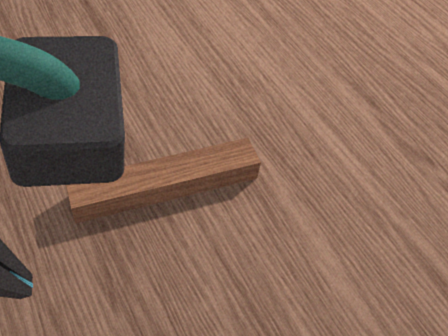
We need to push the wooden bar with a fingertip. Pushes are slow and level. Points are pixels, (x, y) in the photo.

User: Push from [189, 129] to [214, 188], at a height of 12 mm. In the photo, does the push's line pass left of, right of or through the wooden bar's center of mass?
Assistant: Right of it

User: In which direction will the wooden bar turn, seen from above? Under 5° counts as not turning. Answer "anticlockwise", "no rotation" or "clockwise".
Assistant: clockwise
